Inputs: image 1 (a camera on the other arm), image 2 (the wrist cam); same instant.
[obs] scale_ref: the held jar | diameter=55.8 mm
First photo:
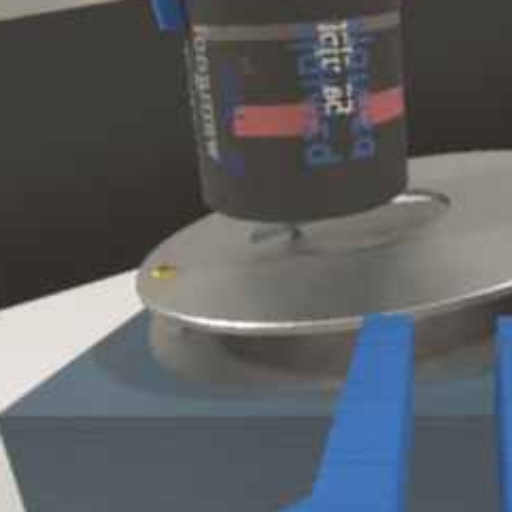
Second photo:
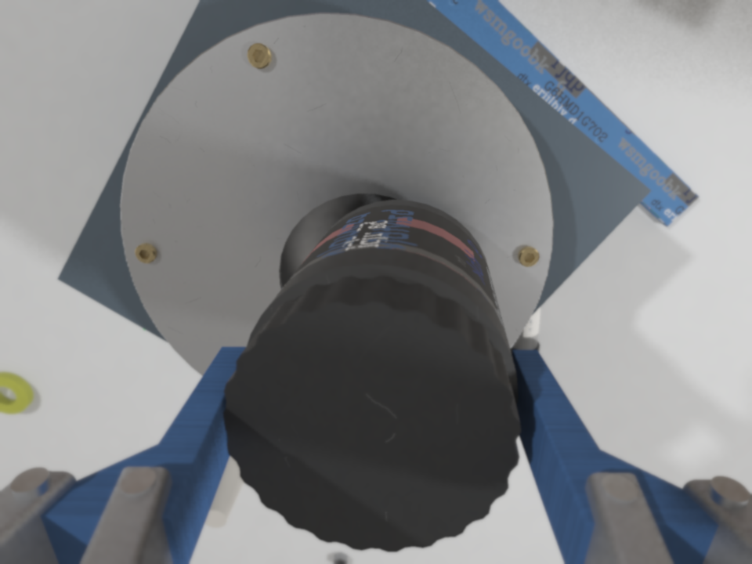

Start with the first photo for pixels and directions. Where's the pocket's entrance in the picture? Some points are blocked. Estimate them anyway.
[350, 219]

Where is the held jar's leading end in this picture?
[308, 194]

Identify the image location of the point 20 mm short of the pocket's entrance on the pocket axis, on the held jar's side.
[337, 151]

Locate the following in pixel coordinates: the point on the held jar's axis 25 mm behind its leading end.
[300, 105]

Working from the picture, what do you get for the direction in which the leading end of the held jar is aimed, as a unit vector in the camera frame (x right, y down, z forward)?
[0.05, 0.96, 0.27]

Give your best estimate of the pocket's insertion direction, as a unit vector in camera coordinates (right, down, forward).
[0.16, 0.95, 0.26]

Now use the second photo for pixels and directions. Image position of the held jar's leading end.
[398, 287]

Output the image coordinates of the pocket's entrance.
[365, 278]

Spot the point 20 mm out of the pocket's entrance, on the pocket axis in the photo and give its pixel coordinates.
[363, 305]

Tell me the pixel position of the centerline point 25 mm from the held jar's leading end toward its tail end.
[391, 321]

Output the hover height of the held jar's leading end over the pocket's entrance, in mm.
10.2

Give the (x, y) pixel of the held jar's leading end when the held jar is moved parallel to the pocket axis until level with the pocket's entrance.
[398, 274]

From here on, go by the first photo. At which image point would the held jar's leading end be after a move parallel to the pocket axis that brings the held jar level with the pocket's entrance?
[315, 229]

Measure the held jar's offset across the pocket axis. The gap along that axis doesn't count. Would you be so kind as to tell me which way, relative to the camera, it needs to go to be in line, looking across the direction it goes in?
Away from the camera

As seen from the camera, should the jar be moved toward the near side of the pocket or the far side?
far

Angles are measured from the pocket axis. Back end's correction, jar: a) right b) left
b

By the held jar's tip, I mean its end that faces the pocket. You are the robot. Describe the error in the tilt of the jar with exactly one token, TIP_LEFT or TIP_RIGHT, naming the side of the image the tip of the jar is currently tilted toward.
TIP_LEFT

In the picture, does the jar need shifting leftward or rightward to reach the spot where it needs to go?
It needs shifting rightward.

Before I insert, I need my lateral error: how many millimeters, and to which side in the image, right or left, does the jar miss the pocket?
10.3 mm, left

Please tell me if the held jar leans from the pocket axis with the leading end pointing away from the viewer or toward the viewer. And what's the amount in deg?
1° away
